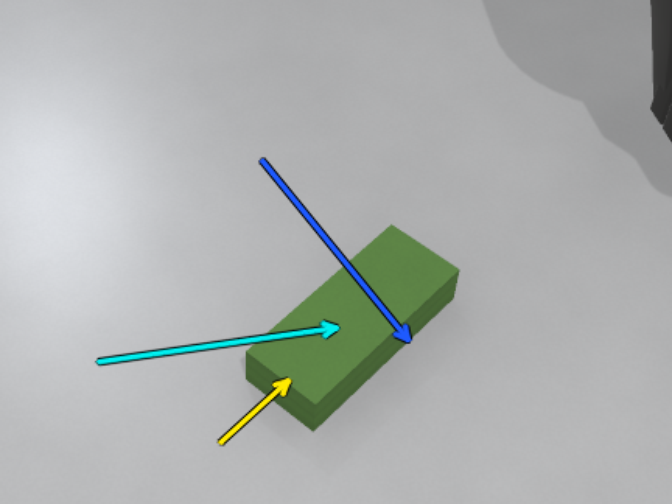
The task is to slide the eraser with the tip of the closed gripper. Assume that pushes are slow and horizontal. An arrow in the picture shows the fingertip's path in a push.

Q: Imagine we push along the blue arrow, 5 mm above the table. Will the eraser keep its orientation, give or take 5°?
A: No.

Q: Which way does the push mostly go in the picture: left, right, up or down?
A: down
